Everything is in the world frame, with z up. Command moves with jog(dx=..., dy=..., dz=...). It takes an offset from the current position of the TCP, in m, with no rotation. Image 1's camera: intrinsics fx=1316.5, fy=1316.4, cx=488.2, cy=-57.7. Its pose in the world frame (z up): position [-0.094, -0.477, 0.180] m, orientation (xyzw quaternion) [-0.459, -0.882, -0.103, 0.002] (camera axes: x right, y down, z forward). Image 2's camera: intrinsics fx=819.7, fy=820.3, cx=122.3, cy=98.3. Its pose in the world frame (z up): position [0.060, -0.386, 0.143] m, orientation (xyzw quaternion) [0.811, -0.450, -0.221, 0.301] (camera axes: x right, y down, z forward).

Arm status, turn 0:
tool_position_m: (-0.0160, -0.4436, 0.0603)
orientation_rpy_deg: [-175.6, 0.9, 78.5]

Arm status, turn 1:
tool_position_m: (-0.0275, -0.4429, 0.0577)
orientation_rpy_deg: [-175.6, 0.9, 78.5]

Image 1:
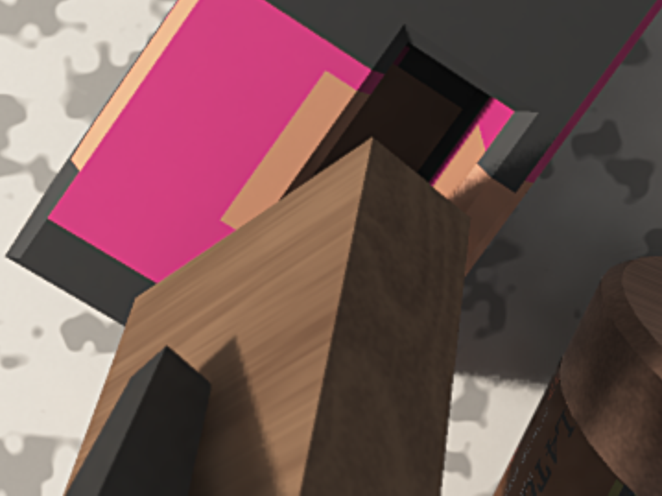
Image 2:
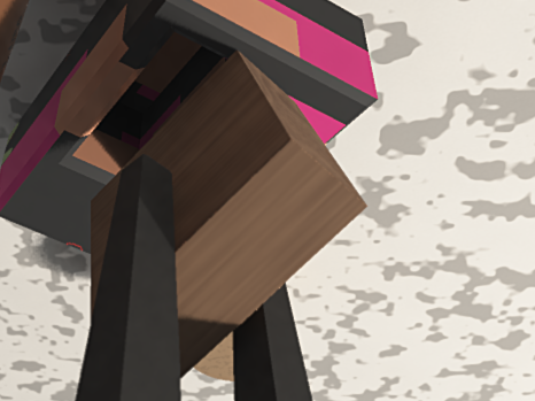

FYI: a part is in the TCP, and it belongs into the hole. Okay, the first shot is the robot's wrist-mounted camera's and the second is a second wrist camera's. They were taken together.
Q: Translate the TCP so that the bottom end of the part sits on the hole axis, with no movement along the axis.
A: jog(dx=-0.0055, dy=0.0059, dz=0.0000)
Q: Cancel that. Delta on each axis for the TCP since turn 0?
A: (-0.0115, 0.0007, -0.0026)
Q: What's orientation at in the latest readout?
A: [-175.6, 0.9, 78.5]
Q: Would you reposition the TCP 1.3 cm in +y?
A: jog(dx=0.0000, dy=0.0130, dz=0.0000)
